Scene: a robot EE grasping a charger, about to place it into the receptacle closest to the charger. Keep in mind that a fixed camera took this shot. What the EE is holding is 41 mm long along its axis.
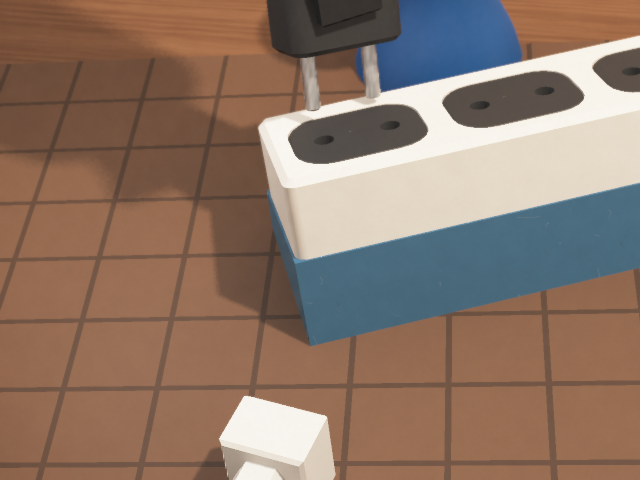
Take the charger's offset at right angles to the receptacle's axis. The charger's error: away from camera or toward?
Away from the camera.
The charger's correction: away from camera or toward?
Toward the camera.
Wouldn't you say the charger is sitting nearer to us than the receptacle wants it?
No
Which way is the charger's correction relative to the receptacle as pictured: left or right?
Right
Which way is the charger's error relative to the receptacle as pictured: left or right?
Left
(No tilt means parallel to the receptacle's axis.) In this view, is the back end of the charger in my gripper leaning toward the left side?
No
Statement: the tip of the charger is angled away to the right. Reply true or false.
false
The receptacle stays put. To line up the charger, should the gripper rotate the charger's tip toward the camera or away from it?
Rotate the tip 11° away from the camera.
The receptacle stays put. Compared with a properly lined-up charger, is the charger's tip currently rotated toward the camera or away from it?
The tip is rotated 11° toward the camera.
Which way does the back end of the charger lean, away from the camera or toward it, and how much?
Away from the camera, 11 degrees.
